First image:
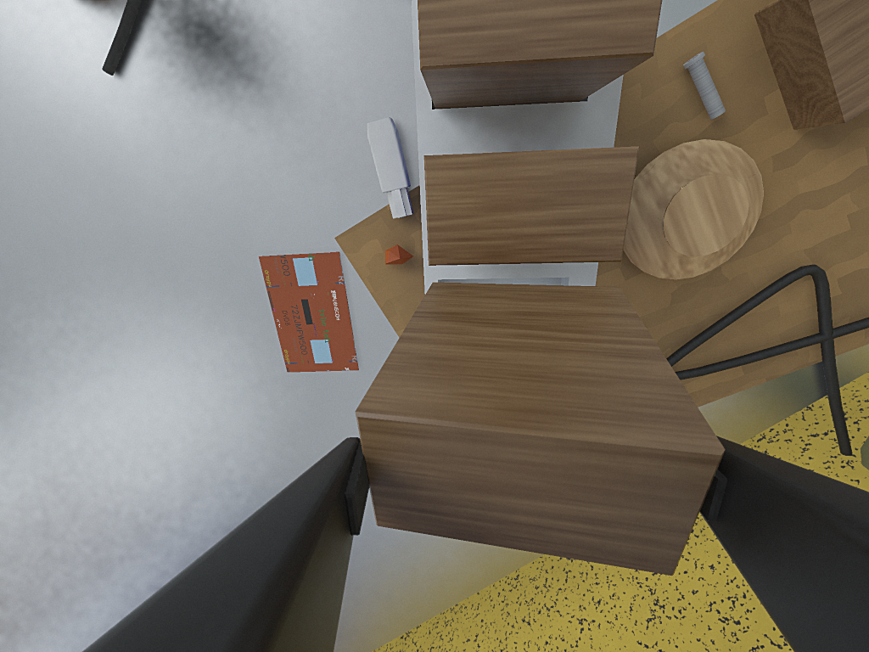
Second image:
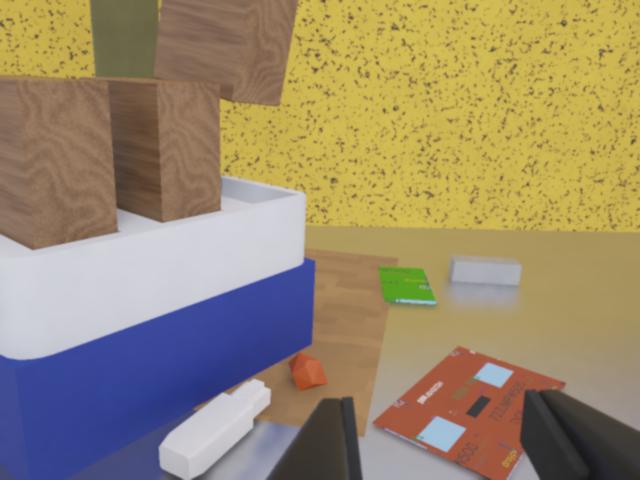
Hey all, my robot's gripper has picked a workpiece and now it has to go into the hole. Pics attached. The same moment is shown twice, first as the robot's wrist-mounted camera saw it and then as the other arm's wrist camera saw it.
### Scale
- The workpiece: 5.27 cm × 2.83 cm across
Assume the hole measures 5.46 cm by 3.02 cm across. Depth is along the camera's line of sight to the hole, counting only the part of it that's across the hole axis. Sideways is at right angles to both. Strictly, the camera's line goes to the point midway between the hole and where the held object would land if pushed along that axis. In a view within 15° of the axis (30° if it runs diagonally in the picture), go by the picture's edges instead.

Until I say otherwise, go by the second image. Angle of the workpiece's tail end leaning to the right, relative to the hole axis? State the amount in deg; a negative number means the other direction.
+9
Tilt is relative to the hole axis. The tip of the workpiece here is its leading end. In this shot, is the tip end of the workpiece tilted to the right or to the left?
It's tilted to the left.
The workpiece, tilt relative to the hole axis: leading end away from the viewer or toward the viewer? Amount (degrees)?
3° away
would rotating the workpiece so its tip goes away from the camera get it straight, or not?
no
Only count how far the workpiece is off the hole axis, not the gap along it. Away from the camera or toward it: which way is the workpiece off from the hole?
toward
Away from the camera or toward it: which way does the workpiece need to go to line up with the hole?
away
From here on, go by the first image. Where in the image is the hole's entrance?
(501, 312)
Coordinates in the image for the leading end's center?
(518, 327)
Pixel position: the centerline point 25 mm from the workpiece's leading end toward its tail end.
(518, 372)
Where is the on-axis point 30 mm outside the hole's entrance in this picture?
(509, 340)
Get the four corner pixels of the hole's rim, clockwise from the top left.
(437, 279), (569, 277), (562, 343), (439, 344)
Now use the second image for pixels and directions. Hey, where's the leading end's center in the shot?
(215, 92)
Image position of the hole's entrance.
(236, 189)
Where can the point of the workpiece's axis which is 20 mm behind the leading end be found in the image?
(222, 45)
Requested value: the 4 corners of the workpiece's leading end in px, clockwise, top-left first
(154, 77), (202, 83), (277, 106), (231, 102)
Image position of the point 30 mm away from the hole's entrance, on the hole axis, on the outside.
(236, 126)
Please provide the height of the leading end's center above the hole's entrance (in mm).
46
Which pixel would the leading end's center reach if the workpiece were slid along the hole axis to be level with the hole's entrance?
(216, 192)
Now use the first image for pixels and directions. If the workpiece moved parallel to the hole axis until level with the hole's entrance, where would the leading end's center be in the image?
(503, 285)
